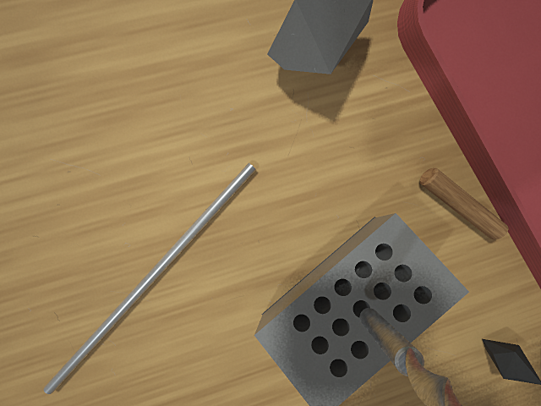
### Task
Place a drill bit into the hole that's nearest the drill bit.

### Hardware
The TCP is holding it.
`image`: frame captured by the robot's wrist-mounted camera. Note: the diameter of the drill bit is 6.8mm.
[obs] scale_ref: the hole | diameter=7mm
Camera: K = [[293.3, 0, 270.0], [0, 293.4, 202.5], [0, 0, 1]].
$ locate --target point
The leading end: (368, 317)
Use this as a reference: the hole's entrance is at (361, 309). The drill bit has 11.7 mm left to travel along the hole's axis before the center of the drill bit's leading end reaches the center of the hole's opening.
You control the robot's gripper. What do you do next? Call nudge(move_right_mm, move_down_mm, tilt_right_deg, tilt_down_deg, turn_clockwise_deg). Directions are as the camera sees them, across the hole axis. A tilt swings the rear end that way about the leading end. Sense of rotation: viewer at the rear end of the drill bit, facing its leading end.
nudge(0.0, 0.0, 0, 0, 0)
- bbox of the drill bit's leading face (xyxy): [361, 309, 376, 324]
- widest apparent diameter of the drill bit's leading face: 16 px
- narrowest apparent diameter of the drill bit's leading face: 15 px
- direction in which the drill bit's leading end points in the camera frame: [0.08, 0.11, 0.99]
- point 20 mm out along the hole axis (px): (375, 323)
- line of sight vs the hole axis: 17.6 deg
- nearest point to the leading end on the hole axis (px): (368, 317)
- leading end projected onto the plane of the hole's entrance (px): (361, 309)
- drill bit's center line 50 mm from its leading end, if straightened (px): (433, 387)
